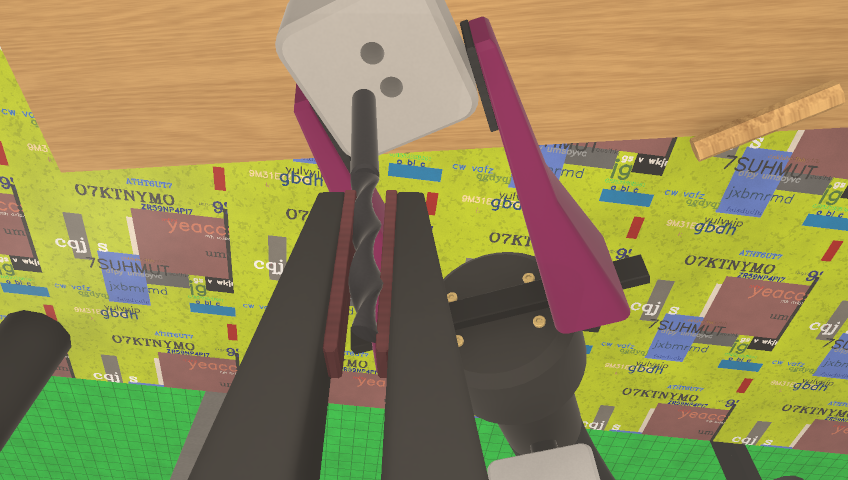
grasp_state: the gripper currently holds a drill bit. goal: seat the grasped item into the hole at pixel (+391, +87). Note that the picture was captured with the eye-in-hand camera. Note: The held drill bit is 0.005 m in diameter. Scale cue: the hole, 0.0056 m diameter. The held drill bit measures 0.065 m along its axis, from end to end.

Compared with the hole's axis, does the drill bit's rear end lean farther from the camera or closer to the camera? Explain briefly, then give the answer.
If it were straight, the drill bit would be seen about 30° from end-on
It's seen about 27° from end-on
Its rear end leans 30 - 27 = 3° closer to the camera, so its leading end points farther from the camera
Answer: Closer

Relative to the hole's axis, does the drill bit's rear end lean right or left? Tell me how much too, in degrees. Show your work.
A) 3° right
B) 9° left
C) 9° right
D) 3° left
Leading end at (363, 98)
50 mm back along its center line: (366, 257)
If it were straight, that would be at (350, 269)
The difference has a component of 14.9 px right
At about 6.75 px/mm, that's 14.9 / 6.75 = 2.2 mm
Its rear end leans asin(2.2 / 50) = 3° that way, so its leading end points left
Answer: A

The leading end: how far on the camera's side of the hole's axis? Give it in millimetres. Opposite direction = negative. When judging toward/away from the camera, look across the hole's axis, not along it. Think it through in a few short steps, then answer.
Leading end at (363, 98), hole at (391, 87)
Gap along the axis ≈ 19.9 mm
Pushed straight in, it lands at (367, 55)
Its miss has a component of 30.2 px closer to the camera
Scale that way ≈ 3.83 px/mm
Offset = 30.2 / 3.83 = 7.9 mm
Answer: +7.9

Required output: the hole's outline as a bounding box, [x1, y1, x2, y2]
[380, 76, 402, 97]

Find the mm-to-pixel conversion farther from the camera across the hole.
3.7

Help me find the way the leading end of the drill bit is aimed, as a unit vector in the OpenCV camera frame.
[-0.08, -0.65, 0.76]

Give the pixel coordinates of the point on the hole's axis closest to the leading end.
(390, 132)
